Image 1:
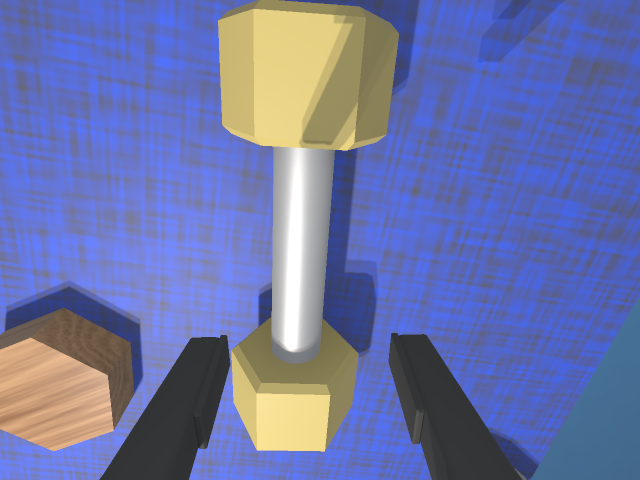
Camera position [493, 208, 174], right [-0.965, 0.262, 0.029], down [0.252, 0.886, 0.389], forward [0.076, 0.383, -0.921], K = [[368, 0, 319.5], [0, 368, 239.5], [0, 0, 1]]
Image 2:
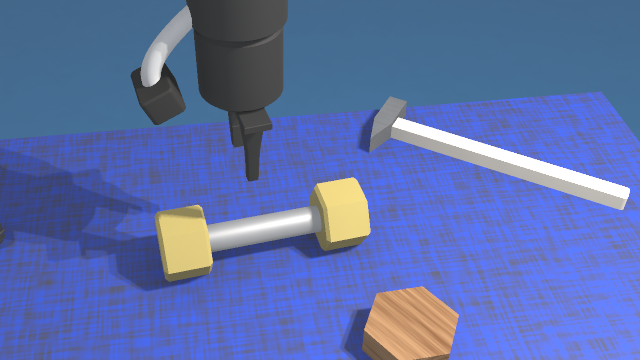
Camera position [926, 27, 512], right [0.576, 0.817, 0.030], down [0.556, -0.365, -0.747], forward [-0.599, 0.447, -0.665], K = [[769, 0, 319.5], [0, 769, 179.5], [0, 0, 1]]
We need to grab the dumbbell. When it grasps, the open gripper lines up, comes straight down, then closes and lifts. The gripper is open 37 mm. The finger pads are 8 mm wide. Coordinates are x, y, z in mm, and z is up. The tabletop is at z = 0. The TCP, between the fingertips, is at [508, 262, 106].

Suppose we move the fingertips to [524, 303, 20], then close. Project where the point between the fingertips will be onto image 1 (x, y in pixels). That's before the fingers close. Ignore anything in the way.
[300, 305]

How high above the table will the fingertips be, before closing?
20 mm

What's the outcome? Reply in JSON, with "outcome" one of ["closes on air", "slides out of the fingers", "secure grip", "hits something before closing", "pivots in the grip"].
{"outcome": "pivots in the grip"}

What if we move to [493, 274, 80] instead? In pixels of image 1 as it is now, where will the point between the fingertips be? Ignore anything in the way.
[366, 311]

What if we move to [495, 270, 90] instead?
[360, 322]

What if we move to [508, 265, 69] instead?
[311, 280]

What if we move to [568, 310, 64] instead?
[196, 407]

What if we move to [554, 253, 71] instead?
[160, 288]

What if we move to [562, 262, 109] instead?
[85, 412]

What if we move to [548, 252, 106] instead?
[125, 353]
